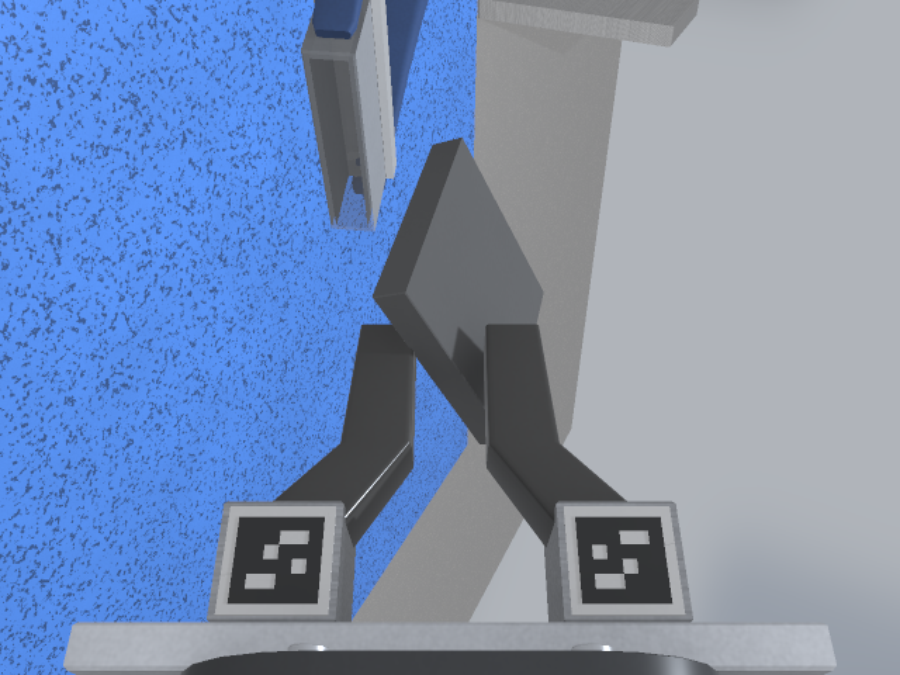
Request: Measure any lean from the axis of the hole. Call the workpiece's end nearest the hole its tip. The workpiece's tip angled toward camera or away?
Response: away
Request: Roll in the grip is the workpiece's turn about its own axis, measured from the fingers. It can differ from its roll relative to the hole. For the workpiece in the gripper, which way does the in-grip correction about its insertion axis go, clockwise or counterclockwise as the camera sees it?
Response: clockwise
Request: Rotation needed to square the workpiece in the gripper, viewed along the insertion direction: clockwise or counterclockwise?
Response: Clockwise
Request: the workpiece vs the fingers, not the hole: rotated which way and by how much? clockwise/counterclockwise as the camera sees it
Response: counterclockwise, 26.1°
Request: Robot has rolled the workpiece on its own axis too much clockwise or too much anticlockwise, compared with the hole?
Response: anticlockwise
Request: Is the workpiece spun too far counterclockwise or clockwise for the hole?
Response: Counterclockwise
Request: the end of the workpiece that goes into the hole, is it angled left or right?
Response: right
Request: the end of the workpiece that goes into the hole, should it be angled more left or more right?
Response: left
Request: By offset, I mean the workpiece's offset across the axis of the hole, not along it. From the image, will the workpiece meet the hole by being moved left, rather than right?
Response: Yes
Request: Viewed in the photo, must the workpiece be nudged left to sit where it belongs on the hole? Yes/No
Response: Yes
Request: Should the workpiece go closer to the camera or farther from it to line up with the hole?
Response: Closer
